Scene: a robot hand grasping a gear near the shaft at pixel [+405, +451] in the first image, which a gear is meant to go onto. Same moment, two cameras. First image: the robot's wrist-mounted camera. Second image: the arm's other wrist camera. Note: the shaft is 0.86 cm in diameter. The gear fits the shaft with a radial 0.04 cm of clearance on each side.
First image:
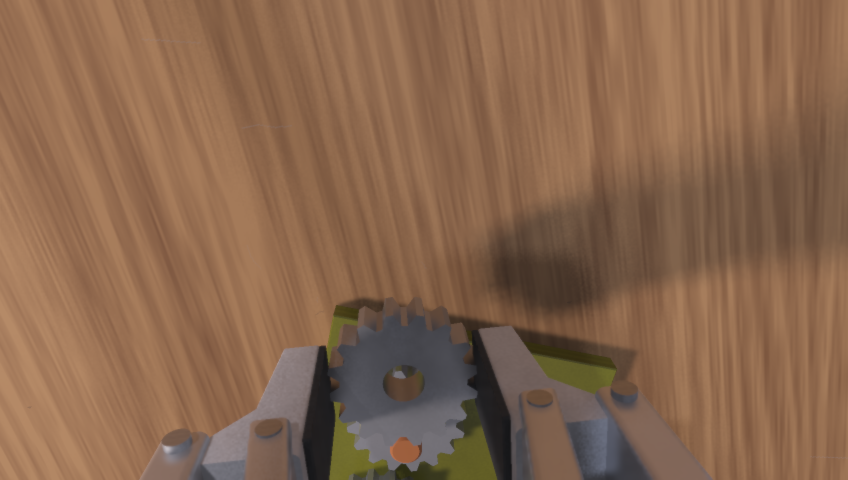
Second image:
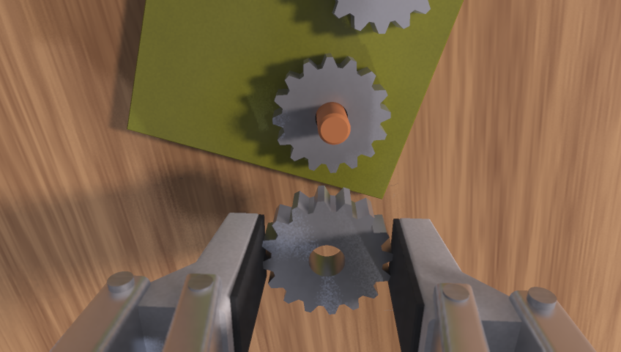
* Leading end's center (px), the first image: [402, 361]
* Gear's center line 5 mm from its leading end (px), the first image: [403, 372]
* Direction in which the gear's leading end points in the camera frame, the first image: [-0.07, -0.31, 0.95]
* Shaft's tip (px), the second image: [334, 130]
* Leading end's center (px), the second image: [326, 241]
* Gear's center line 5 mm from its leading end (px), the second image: [326, 251]
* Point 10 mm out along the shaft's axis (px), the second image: [337, 142]
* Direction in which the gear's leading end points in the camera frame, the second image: [0.03, -0.37, 0.93]
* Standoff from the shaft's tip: 5.2 mm
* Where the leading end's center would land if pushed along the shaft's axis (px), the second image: [325, 231]
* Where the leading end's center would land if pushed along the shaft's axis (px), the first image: [402, 349]
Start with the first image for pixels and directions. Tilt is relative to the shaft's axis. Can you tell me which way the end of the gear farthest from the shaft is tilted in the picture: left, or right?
Right
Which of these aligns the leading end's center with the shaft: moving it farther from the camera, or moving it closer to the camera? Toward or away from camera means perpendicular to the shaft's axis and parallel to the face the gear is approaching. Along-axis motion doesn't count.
Farther
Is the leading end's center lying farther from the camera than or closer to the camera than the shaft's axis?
Closer
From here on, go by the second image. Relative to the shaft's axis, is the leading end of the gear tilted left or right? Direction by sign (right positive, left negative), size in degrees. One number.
+3
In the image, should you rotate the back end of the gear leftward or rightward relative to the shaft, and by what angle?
Rightward, 3°
